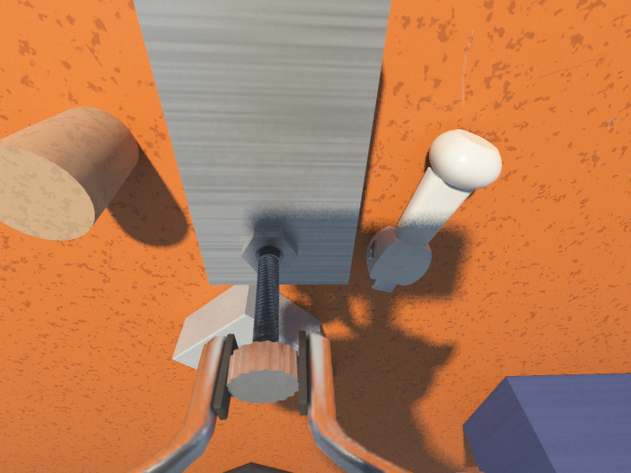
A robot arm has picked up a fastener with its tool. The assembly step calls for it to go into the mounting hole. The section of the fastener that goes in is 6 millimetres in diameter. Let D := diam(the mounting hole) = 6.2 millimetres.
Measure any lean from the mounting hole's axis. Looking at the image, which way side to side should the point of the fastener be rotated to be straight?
Right
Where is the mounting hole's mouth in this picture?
(269, 256)
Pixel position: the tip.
(269, 261)
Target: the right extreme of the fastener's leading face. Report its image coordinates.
(279, 261)
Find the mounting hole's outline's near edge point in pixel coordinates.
(270, 248)
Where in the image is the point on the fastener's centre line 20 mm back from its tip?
(266, 319)
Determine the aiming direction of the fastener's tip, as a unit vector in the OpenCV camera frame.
[-0.09, -0.64, 0.76]
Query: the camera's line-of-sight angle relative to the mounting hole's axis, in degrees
43.2°
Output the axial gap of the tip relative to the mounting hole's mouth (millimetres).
2 mm
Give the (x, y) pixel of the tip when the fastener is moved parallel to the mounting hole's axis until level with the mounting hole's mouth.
(269, 256)
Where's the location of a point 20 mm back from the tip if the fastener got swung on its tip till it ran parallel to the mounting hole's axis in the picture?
(262, 320)
